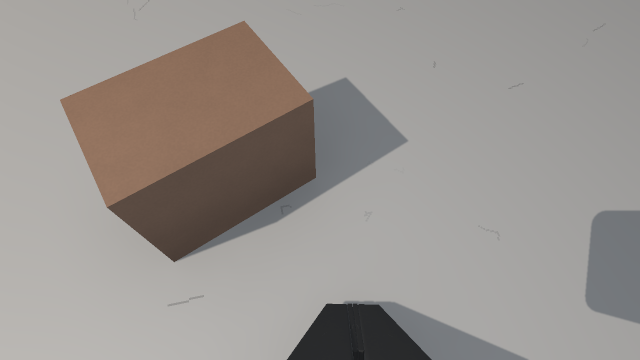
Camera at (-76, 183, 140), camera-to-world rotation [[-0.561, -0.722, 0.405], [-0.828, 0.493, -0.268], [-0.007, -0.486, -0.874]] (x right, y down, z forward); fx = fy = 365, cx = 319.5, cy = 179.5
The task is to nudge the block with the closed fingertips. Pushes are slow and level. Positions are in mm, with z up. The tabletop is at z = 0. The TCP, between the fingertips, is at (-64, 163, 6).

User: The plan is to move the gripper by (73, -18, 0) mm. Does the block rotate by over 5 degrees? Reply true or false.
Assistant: true

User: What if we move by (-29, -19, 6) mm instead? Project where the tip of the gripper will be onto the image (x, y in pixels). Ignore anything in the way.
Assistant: (456, 350)

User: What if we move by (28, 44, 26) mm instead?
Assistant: (176, 301)

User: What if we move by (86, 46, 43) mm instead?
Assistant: (75, 132)

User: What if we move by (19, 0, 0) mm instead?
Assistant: (321, 268)
